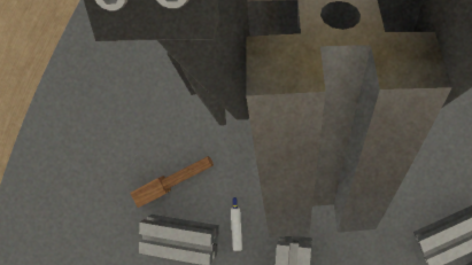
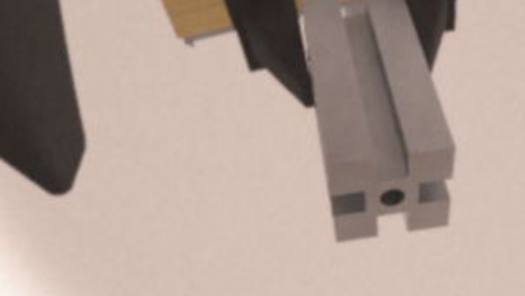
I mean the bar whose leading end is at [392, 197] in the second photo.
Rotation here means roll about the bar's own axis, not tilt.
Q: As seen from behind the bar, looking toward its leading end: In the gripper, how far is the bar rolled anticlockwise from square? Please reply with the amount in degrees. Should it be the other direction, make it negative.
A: 5
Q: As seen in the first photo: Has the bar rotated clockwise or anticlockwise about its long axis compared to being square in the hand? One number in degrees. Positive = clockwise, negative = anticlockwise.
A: -5
